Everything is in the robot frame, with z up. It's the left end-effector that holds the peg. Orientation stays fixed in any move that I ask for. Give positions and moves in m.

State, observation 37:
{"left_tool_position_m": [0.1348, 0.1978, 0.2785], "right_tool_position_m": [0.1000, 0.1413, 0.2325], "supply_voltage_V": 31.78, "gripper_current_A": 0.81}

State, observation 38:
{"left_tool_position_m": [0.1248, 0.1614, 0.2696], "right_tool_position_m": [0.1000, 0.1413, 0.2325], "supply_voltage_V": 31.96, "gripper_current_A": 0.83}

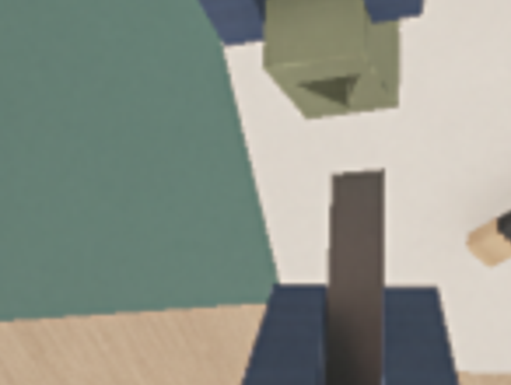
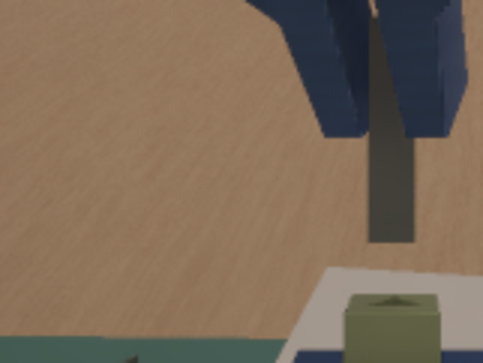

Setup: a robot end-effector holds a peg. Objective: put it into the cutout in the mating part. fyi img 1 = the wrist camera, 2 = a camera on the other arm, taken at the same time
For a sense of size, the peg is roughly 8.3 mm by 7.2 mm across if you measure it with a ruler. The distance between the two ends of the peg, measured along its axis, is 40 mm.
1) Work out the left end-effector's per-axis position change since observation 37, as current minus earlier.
[-0.0100, -0.0364, -0.0089]
